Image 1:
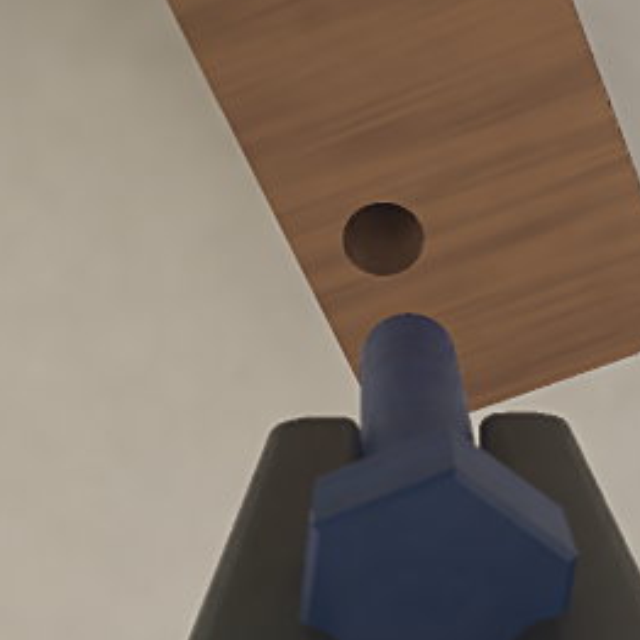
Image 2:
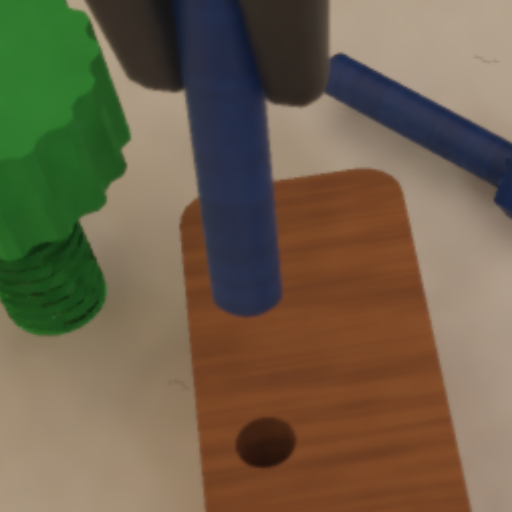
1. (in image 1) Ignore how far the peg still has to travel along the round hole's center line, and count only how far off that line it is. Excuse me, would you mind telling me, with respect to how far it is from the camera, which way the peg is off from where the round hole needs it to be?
Too near the camera
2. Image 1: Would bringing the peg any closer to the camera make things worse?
Yes
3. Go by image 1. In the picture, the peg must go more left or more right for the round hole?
More left
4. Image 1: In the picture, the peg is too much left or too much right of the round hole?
Too much right
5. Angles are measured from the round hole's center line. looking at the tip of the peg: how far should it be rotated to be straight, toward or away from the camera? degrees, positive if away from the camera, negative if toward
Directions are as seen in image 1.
-16°
